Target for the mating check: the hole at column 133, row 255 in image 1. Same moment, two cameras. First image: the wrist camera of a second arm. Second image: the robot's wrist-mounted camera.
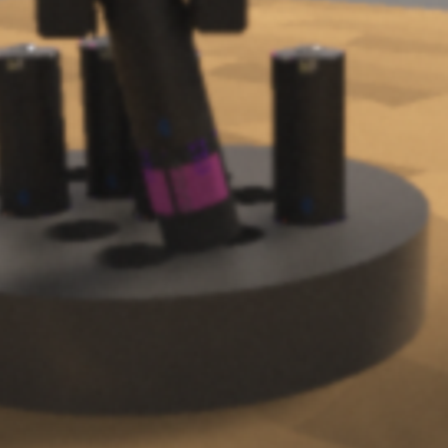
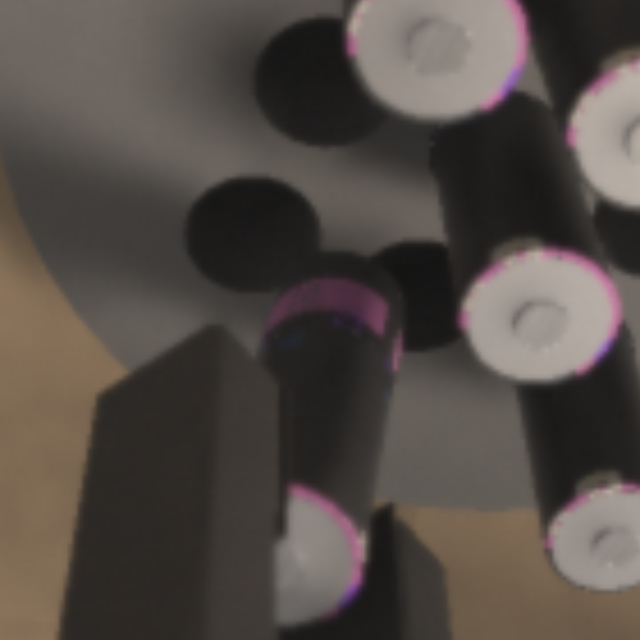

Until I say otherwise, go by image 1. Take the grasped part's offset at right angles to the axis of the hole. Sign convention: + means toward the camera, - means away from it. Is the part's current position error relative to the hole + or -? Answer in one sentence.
The error is -.
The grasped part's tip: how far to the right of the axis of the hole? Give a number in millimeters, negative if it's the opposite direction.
16.2
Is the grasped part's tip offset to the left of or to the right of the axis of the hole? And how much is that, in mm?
right, 16.2 mm
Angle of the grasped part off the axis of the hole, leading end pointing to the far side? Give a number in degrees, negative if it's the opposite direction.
1
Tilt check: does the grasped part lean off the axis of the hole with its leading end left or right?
right
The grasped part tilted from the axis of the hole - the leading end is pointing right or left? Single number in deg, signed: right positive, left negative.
12
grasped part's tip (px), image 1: (203, 239)
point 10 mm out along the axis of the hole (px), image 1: (131, 212)
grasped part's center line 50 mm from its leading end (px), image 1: (148, 27)
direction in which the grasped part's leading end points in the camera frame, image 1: [0.23, 0.92, 0.31]
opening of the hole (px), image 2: (252, 235)
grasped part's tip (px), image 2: (341, 309)
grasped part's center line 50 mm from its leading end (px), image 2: (294, 487)
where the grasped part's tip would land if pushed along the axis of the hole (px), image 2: (340, 302)
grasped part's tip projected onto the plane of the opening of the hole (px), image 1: (203, 247)
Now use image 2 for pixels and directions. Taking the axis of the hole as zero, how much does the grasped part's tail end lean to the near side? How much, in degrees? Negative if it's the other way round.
9
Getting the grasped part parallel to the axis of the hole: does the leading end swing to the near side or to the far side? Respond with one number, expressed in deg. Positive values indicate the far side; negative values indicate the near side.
-9
